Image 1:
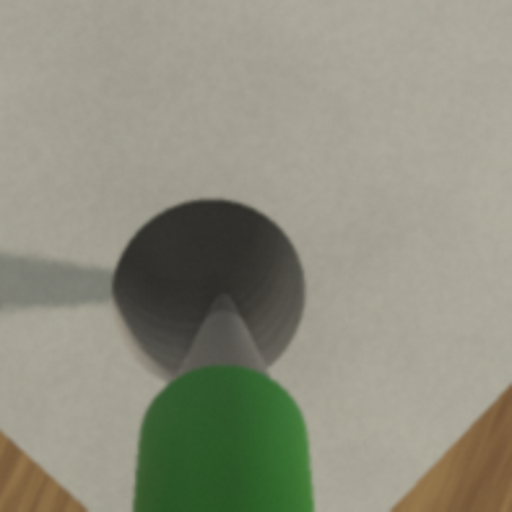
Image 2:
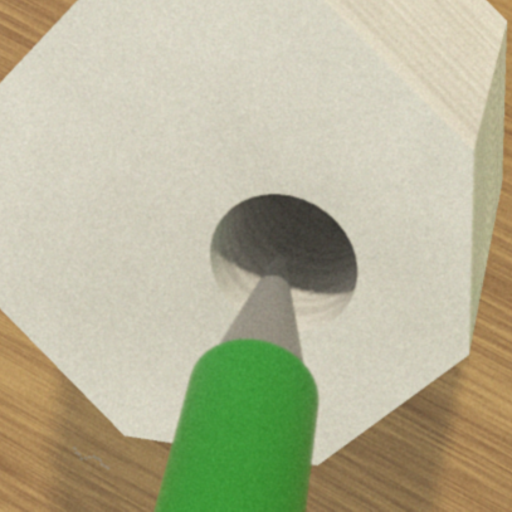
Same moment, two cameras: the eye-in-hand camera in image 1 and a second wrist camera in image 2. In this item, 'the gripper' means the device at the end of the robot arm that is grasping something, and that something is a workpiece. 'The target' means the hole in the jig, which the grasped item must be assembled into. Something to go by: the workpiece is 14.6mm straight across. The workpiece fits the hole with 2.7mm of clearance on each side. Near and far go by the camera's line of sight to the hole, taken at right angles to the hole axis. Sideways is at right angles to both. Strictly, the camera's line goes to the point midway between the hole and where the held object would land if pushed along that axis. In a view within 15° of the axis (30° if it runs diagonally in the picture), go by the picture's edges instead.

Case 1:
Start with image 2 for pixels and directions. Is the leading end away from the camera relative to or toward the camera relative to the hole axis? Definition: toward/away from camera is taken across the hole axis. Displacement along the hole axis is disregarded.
toward

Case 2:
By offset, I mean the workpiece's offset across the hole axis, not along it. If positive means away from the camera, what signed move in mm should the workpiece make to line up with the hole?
+1.2 mm

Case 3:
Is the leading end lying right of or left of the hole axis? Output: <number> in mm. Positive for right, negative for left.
-0.5

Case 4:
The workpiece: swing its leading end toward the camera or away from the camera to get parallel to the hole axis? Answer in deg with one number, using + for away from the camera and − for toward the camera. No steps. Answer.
2

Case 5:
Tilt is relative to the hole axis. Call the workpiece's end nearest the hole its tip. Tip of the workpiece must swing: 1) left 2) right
2

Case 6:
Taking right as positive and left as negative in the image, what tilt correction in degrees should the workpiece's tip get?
9°
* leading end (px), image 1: [223, 300]
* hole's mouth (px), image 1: [208, 294]
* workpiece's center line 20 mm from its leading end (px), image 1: [223, 399]
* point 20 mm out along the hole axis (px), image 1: [229, 366]
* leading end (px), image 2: [279, 260]
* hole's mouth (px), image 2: [282, 263]
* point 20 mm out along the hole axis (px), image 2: [244, 338]
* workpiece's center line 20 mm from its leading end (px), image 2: [261, 353]
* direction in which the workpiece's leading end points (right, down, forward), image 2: [0.20, -0.38, 0.90]
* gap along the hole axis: 1.8 mm
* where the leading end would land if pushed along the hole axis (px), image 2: [282, 254]
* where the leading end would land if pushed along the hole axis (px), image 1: [221, 294]

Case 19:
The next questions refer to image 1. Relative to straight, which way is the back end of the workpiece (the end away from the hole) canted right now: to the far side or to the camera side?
Far side
